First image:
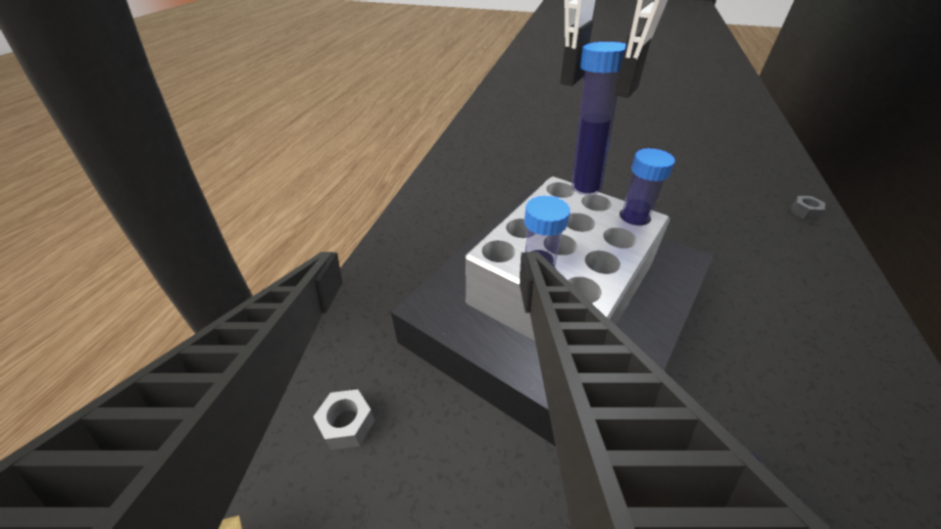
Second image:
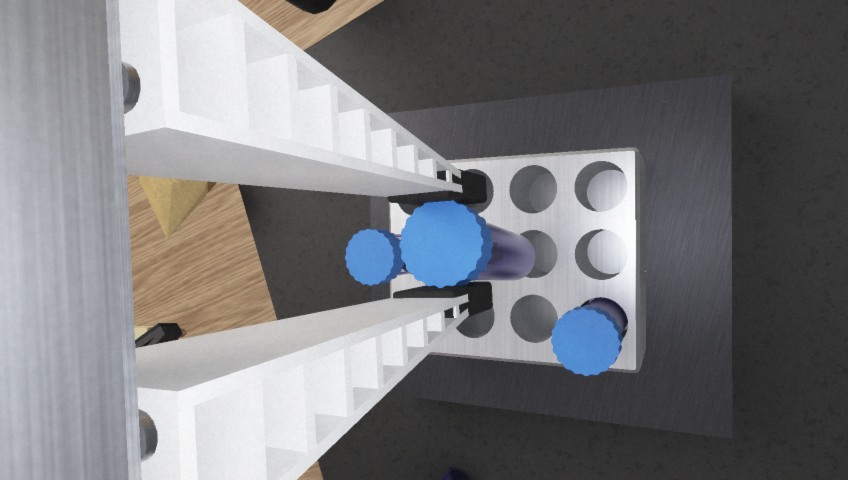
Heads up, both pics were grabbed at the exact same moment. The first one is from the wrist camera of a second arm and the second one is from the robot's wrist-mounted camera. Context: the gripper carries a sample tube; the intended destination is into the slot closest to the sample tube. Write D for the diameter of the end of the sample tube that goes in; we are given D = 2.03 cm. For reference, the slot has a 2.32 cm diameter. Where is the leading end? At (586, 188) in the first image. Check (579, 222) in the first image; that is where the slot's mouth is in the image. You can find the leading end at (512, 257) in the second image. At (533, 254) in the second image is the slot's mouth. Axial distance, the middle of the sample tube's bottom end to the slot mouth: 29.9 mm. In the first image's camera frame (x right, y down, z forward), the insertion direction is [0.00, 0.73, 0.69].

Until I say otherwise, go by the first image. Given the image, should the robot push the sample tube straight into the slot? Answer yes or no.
No. Swing the sample tube's rear end 4 deg right and 4 deg toward the camera, pivoting on its leading end. Shift the sample tube 1.8 mm away from the camera. Then push it straight in.
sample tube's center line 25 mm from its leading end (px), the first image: (591, 154)
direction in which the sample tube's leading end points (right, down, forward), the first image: [0.05, 0.78, 0.62]
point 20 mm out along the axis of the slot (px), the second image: (522, 255)
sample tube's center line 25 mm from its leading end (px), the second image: (497, 254)
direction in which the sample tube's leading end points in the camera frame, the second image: [0.38, 0.07, 0.92]
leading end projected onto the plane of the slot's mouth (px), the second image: (529, 254)
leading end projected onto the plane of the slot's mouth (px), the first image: (578, 223)
